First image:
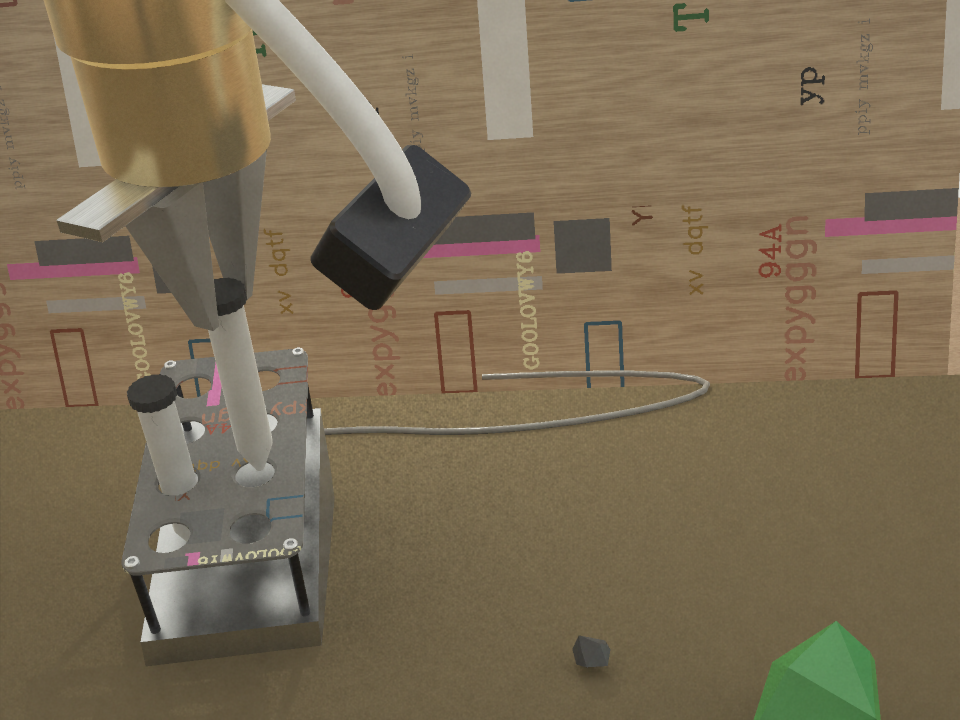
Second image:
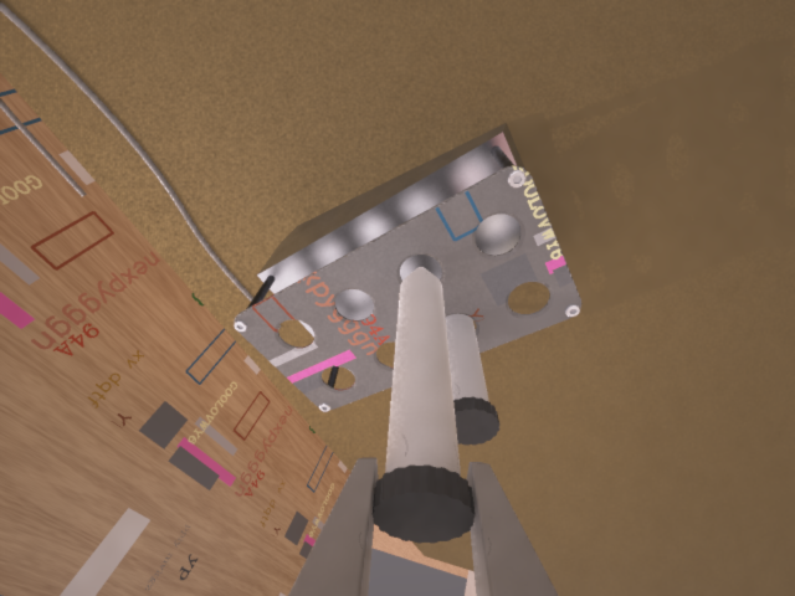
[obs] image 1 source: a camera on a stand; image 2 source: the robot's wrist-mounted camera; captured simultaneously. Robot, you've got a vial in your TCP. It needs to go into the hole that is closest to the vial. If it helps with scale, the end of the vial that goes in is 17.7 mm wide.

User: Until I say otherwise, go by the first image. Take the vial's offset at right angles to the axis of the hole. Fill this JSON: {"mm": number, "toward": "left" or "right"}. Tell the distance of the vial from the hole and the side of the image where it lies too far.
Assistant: {"mm": 3.1, "toward": "right"}

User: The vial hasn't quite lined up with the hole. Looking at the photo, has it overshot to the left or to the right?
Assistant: It has overshot to the right.

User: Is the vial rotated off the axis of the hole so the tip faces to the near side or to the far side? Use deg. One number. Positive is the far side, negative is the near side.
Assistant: 0

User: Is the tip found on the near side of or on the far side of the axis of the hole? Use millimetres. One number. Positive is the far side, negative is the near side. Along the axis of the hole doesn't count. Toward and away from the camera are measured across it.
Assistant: -2.7
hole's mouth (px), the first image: [254, 471]
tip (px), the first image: [260, 467]
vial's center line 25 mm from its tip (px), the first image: [251, 430]
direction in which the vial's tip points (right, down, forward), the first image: [0.04, 0.80, 0.60]
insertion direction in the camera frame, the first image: [0.04, 0.80, 0.60]
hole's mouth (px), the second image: [420, 274]
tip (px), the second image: [421, 271]
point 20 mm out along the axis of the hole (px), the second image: [421, 298]
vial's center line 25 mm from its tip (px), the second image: [421, 302]
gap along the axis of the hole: 3.9 mm
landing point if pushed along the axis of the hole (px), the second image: [421, 266]
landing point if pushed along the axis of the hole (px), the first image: [261, 473]

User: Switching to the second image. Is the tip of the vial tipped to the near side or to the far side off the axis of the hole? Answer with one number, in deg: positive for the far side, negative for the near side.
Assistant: 0

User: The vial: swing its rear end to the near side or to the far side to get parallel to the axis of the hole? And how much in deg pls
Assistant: 0 degrees
